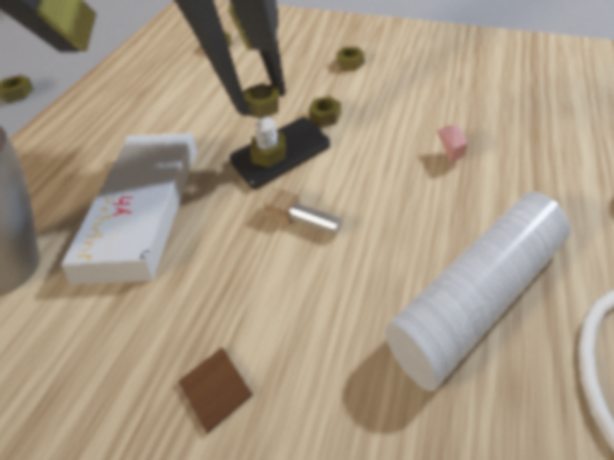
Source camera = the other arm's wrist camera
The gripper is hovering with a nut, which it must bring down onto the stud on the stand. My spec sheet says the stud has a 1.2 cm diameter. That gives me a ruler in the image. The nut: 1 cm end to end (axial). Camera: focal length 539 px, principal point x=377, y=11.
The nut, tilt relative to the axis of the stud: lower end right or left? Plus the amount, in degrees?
5 deg left
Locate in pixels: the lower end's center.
x=261, y=108
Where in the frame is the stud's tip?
x=264, y=124
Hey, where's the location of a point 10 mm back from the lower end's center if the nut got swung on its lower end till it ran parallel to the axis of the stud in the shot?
x=259, y=94
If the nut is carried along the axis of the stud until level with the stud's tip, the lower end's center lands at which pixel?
x=264, y=124
